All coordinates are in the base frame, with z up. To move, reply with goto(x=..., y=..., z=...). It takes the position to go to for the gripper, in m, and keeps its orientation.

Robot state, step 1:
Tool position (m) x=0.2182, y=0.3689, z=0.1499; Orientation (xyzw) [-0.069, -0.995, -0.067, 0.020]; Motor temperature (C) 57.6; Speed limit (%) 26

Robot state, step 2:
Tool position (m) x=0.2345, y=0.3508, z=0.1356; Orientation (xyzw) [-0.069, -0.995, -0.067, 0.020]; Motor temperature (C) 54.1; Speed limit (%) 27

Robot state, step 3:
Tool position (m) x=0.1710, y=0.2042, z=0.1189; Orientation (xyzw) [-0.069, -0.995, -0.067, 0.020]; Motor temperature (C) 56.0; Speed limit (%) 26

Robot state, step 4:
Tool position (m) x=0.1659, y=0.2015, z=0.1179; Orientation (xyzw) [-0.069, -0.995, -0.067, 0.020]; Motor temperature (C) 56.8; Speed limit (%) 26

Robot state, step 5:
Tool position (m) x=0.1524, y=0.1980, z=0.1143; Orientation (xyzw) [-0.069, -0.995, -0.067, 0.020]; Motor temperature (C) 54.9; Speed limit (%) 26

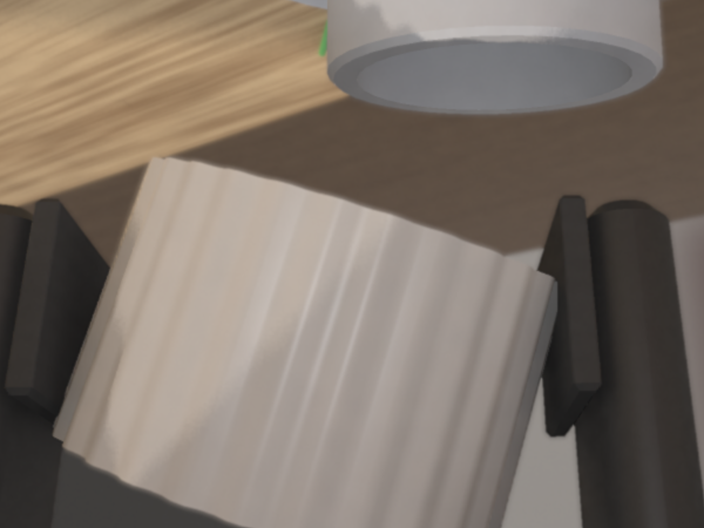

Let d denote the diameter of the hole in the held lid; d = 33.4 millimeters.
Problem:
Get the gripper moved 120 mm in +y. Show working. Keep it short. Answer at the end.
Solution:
Now at x=0.1524, y=0.1980, z=0.1143
Move by x=0.0000, y=0.1200, z=0.0000
x: 0.1524 + 0.0000 = 0.1524
y: 0.1980 + 0.1200 = 0.3180
z: 0.1143 + 0.0000 = 0.1143
Answer: goto(x=0.1524, y=0.3180, z=0.1143)
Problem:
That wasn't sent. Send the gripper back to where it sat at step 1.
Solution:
goto(x=0.2182, y=0.3689, z=0.1499)
